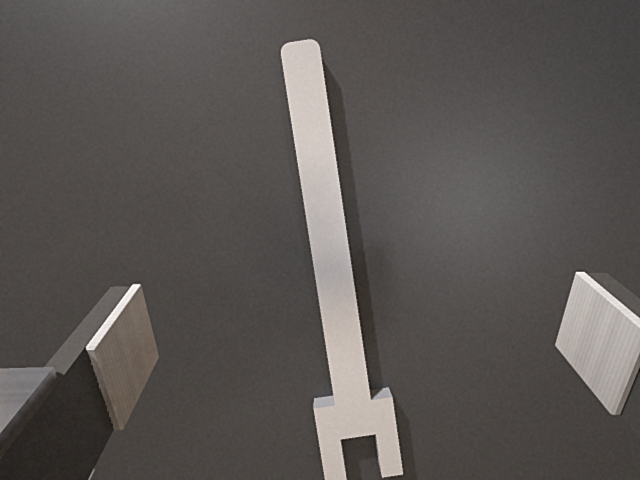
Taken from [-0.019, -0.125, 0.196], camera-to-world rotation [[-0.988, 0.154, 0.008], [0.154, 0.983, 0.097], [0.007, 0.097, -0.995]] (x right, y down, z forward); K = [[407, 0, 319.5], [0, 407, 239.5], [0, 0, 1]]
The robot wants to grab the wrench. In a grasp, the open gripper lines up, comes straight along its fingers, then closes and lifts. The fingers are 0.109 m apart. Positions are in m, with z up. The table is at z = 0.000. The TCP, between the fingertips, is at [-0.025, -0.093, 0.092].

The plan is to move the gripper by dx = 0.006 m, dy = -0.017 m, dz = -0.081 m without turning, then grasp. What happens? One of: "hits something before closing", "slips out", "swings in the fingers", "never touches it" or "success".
success

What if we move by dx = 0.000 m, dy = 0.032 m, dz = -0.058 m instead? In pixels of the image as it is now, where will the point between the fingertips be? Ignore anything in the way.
[355, 351]

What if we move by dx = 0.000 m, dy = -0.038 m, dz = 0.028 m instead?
[344, 162]

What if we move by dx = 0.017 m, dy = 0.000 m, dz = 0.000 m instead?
[293, 325]
